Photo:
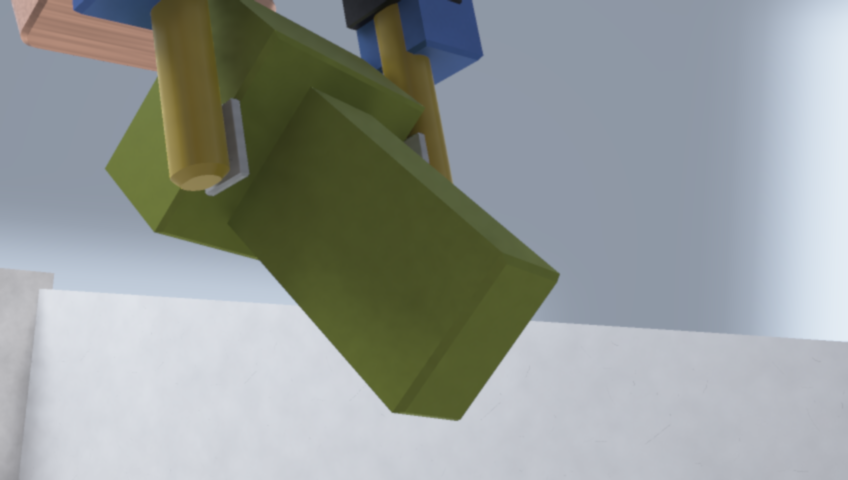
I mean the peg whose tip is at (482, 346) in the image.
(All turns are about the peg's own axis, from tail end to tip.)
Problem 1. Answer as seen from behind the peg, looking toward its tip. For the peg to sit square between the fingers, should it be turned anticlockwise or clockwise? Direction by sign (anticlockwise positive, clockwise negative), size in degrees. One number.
-11.0
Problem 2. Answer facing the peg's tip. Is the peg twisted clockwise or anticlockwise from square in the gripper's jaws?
clockwise
